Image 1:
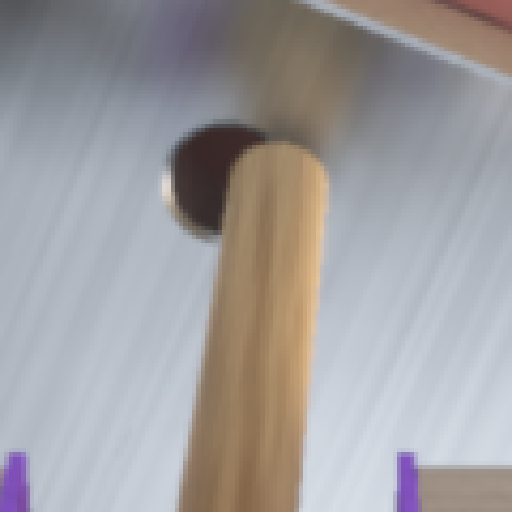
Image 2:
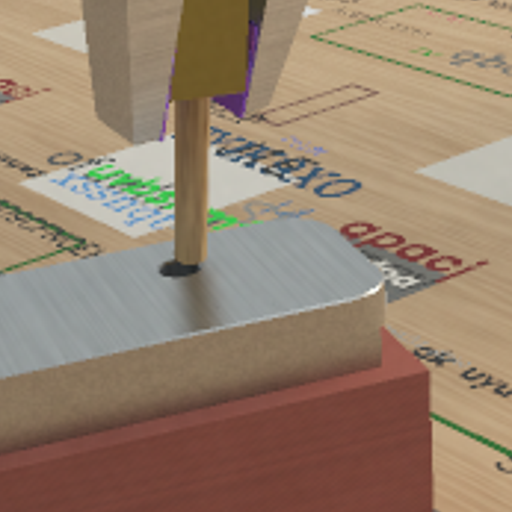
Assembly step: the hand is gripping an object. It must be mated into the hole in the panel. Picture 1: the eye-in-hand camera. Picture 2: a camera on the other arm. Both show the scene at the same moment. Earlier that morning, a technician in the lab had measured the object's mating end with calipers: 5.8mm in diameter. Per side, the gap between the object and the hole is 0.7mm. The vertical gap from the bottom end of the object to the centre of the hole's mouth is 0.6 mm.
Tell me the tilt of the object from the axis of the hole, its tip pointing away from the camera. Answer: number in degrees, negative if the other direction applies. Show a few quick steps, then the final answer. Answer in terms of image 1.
If it were straight, the object would be seen about 27° from end-on
It's seen about 37° from end-on
Its tail end leans 37 - 27 = 10° away from the camera, so its tip points toward the camera
So: -10
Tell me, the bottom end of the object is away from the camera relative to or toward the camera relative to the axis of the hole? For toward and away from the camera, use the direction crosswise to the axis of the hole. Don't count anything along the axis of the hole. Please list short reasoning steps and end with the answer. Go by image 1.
Image 1: tip at (279, 178), hole at (227, 184)
Image 2: tip at (190, 258), hole at (179, 267)
Let g be the gap along the axis, d the offset away from image 1's camera, and s the offset to the right in image 1
s ≈ 3.1 mm
In image 1 it looks -0.9 mm out along the axis: 0.46 g + 0.89 d - 0.03 s = -0.9
In image 2 it looks 1.6 mm out along the axis: 0.92 g - 0.35 d + 0.19 s = 1.6
Solving: g = 0.6 mm, d = -1.2 mm
So: toward
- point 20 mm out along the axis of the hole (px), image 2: (168, 159)
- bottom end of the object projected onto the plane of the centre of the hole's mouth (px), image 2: (190, 261)
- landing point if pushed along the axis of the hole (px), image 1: (280, 174)
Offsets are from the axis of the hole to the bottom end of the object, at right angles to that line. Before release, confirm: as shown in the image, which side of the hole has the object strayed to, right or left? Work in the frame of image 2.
Right
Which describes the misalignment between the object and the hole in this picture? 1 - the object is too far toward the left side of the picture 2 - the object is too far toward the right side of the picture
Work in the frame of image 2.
2
